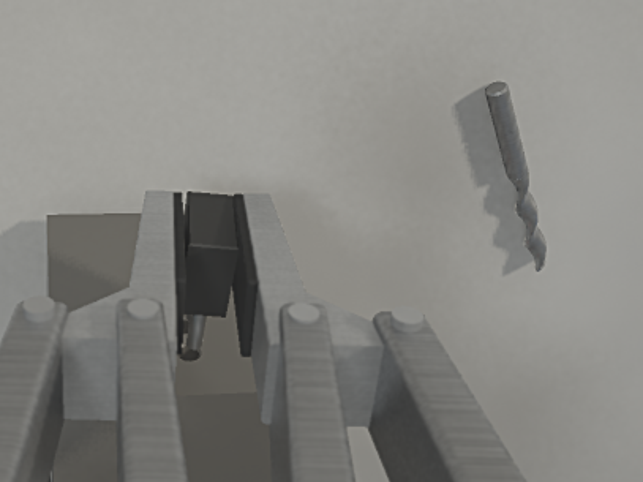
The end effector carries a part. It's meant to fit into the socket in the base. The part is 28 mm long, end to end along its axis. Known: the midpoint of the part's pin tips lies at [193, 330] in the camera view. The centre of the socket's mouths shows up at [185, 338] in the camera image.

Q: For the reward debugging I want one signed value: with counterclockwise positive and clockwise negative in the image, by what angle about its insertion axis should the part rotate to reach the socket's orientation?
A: 8°

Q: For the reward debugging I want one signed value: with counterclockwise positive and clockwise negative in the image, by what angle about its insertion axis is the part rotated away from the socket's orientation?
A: -8°

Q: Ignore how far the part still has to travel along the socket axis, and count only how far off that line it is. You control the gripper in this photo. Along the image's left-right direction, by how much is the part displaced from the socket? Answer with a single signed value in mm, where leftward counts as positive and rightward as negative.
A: -1.4 mm

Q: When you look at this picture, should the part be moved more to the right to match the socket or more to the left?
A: left

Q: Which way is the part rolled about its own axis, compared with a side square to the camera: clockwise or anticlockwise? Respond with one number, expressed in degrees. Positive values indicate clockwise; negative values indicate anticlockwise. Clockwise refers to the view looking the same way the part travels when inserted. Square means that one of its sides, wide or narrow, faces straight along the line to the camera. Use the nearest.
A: -8

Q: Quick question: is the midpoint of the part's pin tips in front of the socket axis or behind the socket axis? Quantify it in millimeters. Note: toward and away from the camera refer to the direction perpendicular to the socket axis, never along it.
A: In front, 3.0 mm

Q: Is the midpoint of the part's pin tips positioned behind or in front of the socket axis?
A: In front

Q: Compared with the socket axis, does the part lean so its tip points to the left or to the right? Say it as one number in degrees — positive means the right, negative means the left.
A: -2

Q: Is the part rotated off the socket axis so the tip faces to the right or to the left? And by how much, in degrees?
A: Left, 2°
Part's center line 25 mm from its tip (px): [209, 232]
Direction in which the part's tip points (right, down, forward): [-0.10, 0.81, 0.58]
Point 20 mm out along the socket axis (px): [194, 264]
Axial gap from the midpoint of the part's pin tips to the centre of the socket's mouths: 5.4 mm
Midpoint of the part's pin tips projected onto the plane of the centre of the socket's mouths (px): [191, 349]
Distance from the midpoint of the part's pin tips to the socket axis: 3.3 mm
